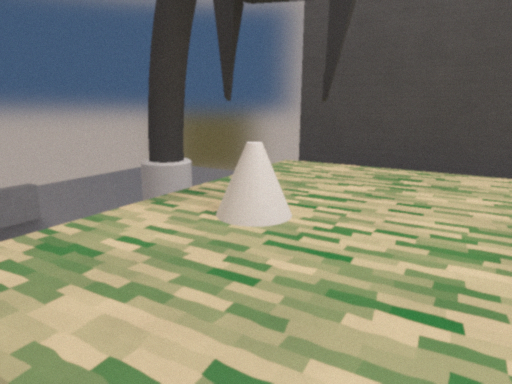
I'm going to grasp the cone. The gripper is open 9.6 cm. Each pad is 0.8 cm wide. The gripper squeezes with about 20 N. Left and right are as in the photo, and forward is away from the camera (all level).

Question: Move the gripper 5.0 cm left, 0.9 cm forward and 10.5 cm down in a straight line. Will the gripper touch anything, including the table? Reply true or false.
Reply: true
